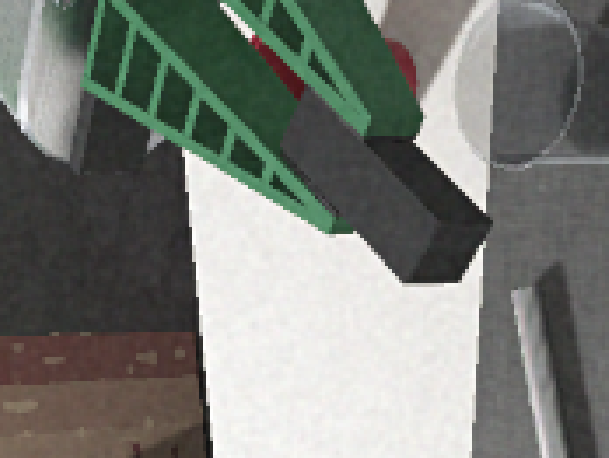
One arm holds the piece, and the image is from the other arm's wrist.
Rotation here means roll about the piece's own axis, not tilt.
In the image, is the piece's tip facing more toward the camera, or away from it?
Toward

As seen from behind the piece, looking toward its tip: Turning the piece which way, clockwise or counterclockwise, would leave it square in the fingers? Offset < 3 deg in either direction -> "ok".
Clockwise
